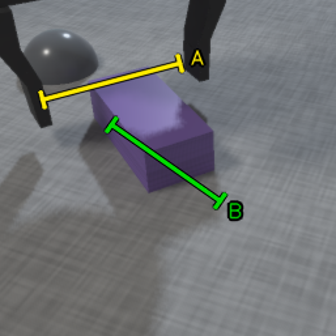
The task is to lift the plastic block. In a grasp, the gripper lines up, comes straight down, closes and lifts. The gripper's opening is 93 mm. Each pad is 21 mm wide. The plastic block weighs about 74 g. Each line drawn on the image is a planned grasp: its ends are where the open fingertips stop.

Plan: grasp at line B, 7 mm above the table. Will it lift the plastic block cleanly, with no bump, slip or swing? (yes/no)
no
